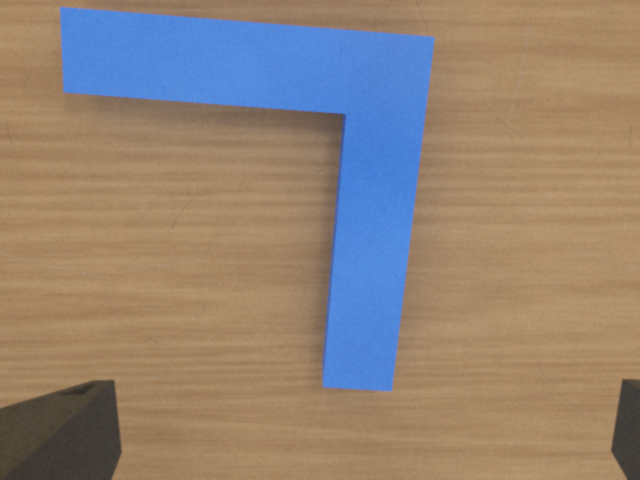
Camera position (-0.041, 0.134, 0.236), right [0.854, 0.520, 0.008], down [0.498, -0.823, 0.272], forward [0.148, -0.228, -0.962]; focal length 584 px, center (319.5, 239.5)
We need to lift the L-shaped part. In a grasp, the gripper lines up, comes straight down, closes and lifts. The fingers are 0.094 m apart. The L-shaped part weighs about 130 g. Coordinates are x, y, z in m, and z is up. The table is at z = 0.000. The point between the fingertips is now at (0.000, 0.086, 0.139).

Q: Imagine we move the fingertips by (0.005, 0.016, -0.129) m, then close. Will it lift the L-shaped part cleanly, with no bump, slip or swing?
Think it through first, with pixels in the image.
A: Open fingertips: (254, 207) and (491, 208)
Their height above the table: 0.010 m
Way in: clear.
The fingers overlap it by 0.011 m from their tips.
Width at the pads: 0.029 m
Once gripped, the pads press on it head-on.
Weight: about 130 g
Center of mass: (307, 156), 0.034 m horizontally from the middle of where it's gripped
The pads can hold that.
Answer: Yes
